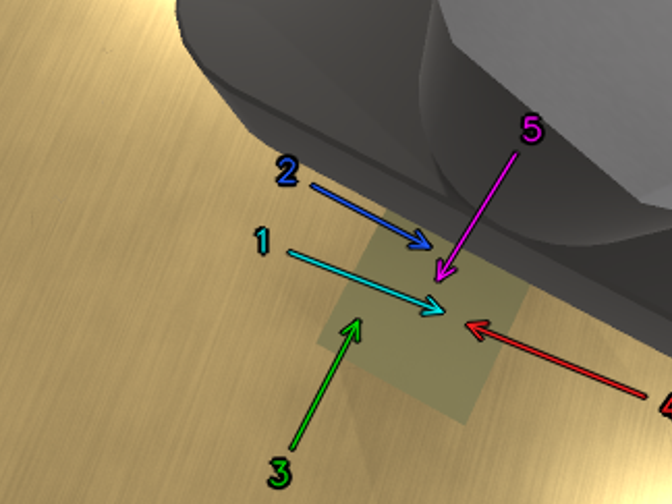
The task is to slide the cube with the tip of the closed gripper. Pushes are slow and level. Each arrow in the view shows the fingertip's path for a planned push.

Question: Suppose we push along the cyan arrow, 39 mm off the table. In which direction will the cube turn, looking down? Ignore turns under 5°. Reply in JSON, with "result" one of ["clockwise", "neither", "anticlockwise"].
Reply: {"result": "neither"}

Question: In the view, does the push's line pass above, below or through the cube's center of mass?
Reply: Through it

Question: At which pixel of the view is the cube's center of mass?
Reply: (422, 306)

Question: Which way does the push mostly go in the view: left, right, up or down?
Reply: right
